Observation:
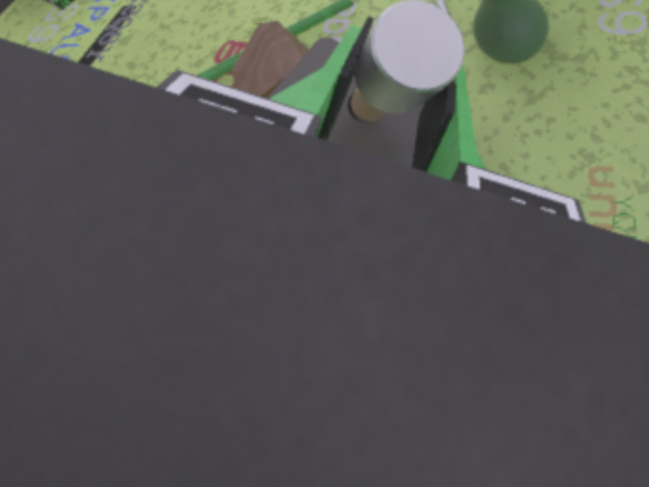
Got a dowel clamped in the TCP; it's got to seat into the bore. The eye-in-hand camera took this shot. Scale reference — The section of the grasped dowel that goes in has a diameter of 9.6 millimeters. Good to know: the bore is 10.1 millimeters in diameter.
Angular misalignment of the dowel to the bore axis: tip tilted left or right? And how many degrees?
6 degrees left

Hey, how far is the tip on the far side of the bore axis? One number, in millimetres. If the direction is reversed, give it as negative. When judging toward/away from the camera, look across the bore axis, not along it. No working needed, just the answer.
-1.5

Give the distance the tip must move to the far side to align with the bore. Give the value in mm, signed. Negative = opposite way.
1.5

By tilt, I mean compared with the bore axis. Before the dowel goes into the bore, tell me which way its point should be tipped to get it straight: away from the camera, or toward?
Toward
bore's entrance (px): x=366, y=104
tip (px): x=370, y=102
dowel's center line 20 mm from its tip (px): x=386, y=83
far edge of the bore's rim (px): x=372, y=87
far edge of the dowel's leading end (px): x=376, y=85
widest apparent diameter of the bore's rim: 38 px
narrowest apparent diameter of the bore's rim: 36 px
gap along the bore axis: 6.9 mm
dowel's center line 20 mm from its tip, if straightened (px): x=379, y=75
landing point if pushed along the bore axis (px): x=367, y=110
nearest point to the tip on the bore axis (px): x=369, y=96
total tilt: 7 degrees
